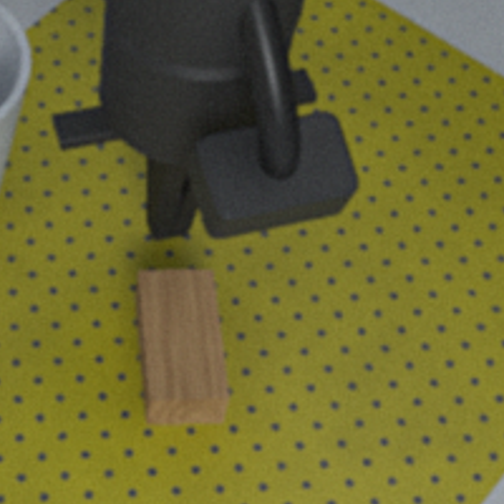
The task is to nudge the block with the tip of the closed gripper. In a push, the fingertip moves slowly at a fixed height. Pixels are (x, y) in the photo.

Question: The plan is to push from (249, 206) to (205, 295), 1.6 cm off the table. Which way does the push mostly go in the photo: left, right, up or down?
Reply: down

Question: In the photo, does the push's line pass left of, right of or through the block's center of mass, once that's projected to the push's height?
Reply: Through it

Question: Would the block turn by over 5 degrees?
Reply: No.
